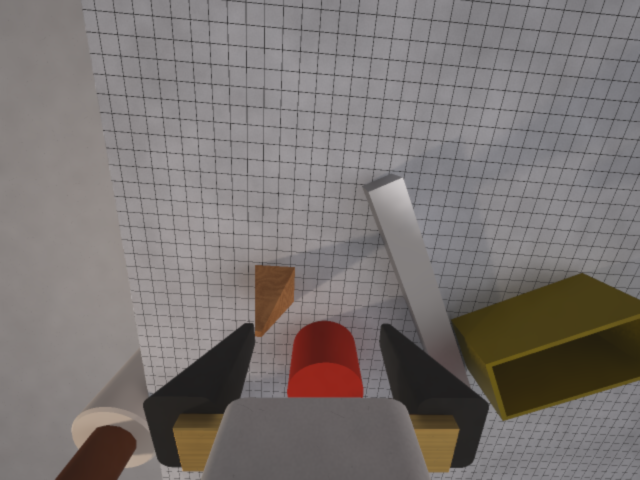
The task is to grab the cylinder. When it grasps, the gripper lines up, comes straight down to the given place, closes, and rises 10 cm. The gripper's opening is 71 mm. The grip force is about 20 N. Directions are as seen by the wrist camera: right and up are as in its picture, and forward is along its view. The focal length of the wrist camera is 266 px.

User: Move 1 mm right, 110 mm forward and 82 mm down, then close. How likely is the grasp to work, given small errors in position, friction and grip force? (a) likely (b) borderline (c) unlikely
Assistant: b
